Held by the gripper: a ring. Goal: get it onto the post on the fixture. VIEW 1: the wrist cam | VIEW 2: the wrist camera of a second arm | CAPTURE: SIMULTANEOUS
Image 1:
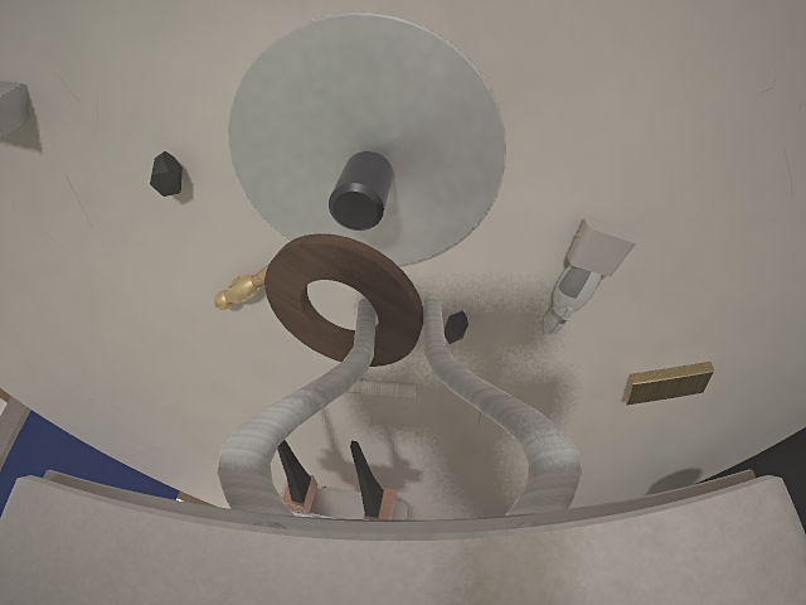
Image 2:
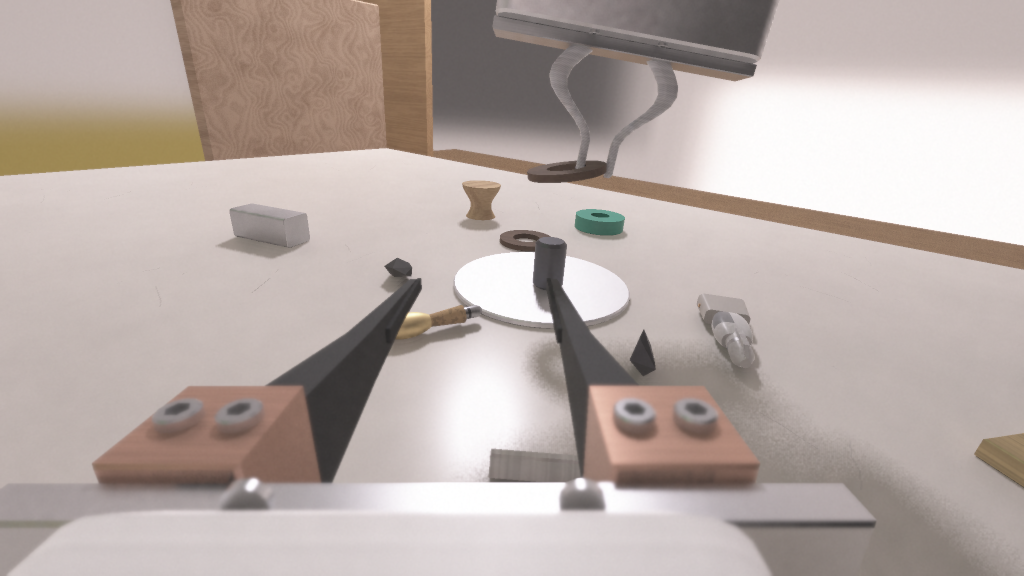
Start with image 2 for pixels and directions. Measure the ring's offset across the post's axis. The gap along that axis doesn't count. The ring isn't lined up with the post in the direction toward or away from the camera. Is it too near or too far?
Too near
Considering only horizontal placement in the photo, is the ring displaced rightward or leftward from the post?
It's displaced rightward.
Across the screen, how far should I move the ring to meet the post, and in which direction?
5.0 mm to the left
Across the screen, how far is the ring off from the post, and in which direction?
5.0 mm to the right
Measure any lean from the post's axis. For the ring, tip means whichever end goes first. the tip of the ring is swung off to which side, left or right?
right
